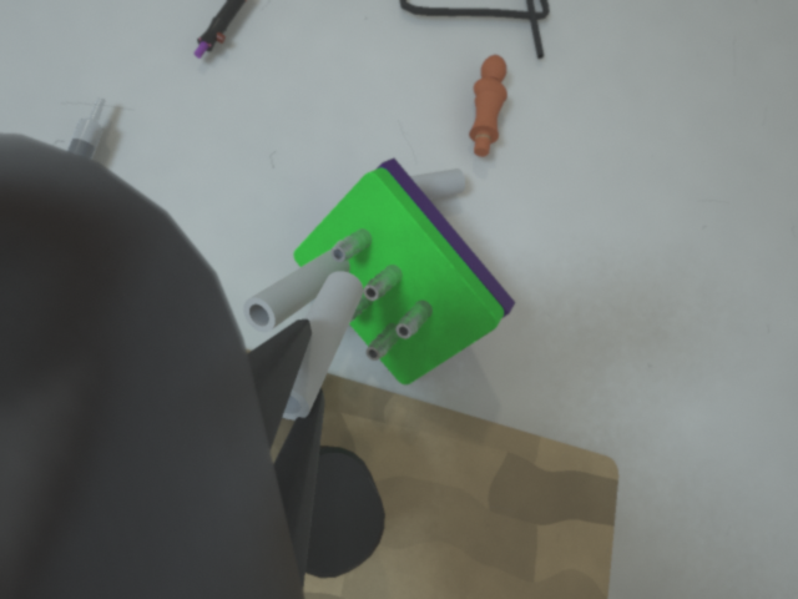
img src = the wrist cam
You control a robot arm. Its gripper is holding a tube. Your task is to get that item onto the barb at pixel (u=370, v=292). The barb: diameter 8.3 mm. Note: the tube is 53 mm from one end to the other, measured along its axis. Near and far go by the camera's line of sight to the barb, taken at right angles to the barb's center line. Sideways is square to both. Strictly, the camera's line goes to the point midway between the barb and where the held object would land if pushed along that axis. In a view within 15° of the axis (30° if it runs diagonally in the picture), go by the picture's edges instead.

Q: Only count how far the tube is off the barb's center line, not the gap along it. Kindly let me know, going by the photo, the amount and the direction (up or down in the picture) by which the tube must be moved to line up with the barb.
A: Down, 8 mm

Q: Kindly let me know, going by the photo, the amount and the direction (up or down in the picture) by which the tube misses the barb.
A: Up, 8 mm

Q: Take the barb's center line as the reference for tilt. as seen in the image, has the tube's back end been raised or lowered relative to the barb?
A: it's been lowered.

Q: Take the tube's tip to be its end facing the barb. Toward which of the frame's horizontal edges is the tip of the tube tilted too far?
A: Toward the top edge

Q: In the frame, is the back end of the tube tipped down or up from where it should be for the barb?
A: down

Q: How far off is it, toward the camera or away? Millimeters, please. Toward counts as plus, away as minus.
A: +5 mm

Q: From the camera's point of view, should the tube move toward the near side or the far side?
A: Toward the far side.
